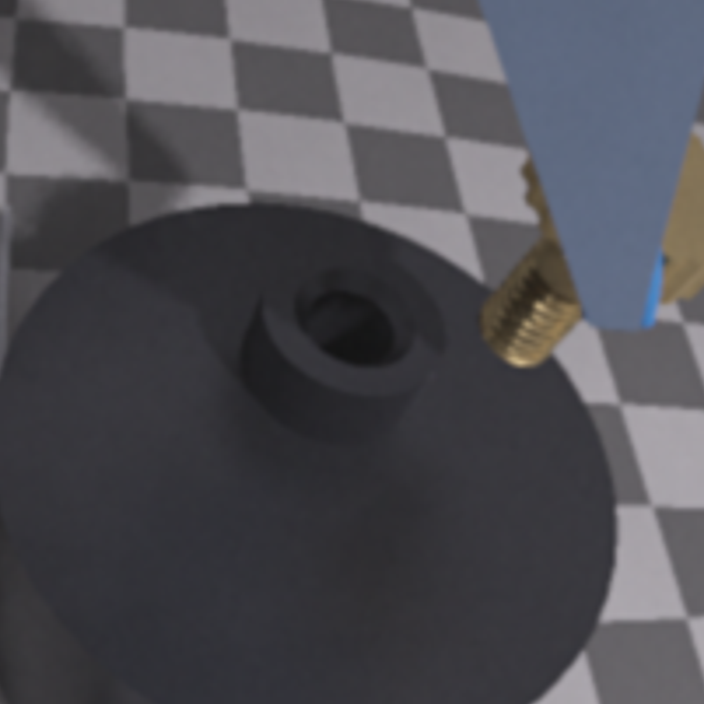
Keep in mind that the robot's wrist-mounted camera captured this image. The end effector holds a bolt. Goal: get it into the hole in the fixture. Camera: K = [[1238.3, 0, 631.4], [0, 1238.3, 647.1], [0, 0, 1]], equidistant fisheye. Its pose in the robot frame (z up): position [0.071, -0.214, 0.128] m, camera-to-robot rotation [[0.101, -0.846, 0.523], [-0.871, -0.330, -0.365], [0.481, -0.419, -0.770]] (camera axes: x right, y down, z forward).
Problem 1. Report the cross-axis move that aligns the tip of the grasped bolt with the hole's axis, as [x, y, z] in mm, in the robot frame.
[-0.5, 17.7, 0.0]
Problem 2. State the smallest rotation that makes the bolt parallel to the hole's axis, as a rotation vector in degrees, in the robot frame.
[-5, 0, 0]
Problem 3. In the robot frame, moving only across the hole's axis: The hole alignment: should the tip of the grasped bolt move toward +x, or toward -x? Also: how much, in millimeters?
0.5 mm -x
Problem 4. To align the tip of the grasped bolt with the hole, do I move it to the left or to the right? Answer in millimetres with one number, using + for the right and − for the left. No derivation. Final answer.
-17.3
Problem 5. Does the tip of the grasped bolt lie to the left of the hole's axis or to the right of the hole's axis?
right
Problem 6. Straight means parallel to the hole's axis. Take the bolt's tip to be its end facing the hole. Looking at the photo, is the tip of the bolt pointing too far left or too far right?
It's pointing too far left.
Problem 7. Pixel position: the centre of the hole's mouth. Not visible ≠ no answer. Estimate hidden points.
(355, 316)
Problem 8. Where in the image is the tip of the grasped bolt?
(512, 333)
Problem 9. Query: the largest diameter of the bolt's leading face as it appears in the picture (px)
80
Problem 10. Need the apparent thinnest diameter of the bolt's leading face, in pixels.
54
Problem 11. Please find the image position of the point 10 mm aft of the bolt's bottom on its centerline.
(555, 284)
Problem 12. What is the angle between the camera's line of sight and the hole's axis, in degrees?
44
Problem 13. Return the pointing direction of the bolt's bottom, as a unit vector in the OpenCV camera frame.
[-0.55, 0.38, 0.74]
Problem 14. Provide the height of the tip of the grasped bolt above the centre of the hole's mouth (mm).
7.3
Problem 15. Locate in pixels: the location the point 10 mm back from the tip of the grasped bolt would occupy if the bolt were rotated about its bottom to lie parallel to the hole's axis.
(549, 280)
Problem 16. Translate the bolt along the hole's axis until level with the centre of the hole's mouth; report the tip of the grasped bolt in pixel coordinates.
(488, 369)
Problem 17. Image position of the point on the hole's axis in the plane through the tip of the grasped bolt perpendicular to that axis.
(375, 278)
